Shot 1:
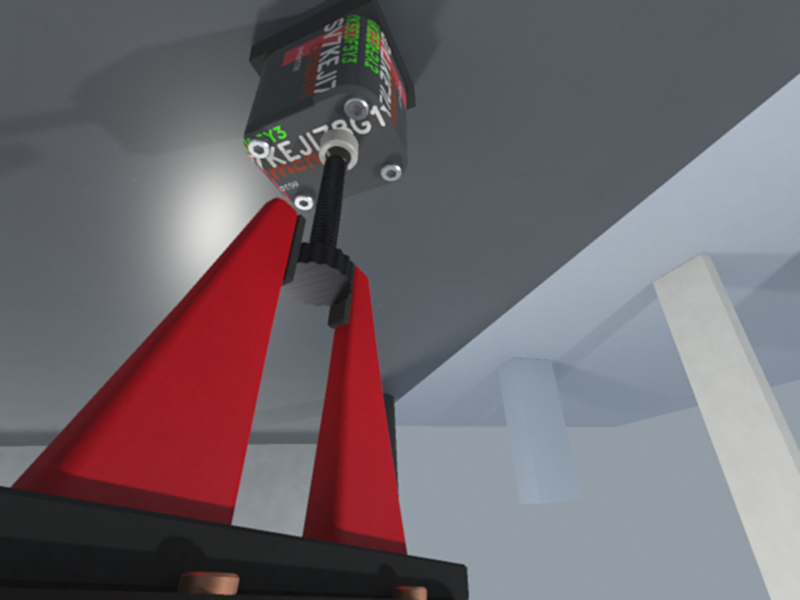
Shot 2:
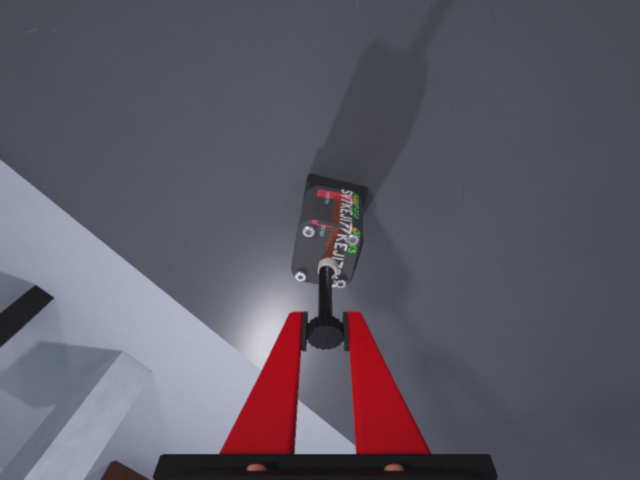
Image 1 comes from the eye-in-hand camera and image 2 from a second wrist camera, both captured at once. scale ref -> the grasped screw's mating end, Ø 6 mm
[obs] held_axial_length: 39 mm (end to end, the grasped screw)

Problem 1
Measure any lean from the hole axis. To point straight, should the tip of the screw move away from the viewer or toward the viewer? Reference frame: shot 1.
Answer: toward
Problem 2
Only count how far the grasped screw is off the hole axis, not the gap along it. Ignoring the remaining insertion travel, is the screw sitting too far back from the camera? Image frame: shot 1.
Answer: Yes.
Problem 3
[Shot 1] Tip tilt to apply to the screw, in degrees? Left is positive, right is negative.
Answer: +3°
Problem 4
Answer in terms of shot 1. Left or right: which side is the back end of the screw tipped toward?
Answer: Left
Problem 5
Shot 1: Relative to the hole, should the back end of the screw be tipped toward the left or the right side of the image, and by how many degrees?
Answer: Toward the right side, 3 degrees
